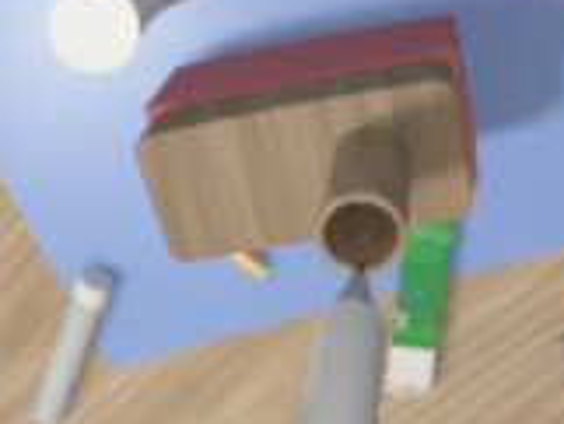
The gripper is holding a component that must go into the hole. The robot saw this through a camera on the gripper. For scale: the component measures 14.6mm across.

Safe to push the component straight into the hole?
Yes. It's lined up and straight, so guide it straight in.
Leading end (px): (361, 265)
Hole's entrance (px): (361, 235)
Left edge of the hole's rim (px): (322, 229)
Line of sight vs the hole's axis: 29°
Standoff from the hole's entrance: 14 mm
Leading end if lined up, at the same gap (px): (356, 263)
